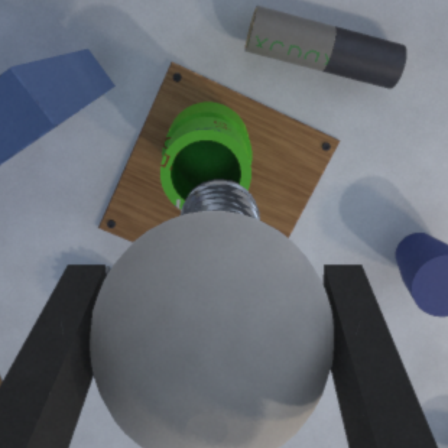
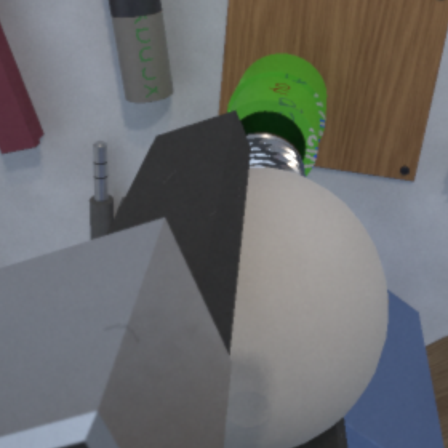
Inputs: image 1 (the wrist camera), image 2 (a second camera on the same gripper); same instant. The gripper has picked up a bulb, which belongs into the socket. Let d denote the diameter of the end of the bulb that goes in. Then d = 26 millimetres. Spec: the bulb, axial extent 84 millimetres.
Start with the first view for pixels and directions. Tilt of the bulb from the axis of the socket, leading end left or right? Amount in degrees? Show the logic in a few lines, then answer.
Leading end at [220, 214]
50 mm back along its center line: [214, 309]
If it were straight, that would be at [221, 291]
The difference has a component of 6.6 px left
At about 4.21 px/mm, that's 6.6 / 4.21 = 1.6 mm
Its back end leans asin(1.6 / 50) = 2° that way, so its leading end points right
Final answer: Right, 2°
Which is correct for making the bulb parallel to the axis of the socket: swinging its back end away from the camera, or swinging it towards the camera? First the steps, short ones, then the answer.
If it were straight, the bulb would be seen about 21° from end-on
It's seen about 27° from end-on
Its back end leans 27 - 21 = 6° away from the camera, so its leading end points towards the camera
Final answer: Towards
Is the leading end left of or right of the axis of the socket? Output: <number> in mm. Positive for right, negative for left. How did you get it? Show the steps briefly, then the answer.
Leading end at [220, 214], socket at [206, 174]
Gap along the axis ≈ 32.1 mm
Pushed straight in, it lands at [220, 184]
Its miss has a component of 14.3 px right
Scale that way ≈ 2.59 px/mm
Offset = 14.3 / 2.59 = 5.5 mm
Final answer: 5.5
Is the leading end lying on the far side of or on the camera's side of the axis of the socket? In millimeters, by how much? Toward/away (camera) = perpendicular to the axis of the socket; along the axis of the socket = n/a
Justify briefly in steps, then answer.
The first view: leading end at [220, 214], socket at [206, 174]
The second view: leading end at [261, 171], socket at [267, 147]
Let g be the gap along the axis, d the offset away from the first view's camera, and s the offset to the right in the first view
s ≈ 5.5 mm
In the first view it looks 12.8 mm out along the axis: 0.29 g + 0.96 d - 0.05 s = 12.8
In the second view it looks 7.4 mm out along the axis: 0.42 g - 0.48 d - 0.77 s = 7.4
Solving: g = 32.2 mm, d = 3.9 mm
Final answer: Far side, 3.9 mm
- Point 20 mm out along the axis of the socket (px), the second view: [260, 172]
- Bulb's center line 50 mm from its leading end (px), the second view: [255, 275]
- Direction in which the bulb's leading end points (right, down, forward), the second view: [0.00, -0.33, 0.94]
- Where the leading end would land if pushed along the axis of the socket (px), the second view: [273, 130]
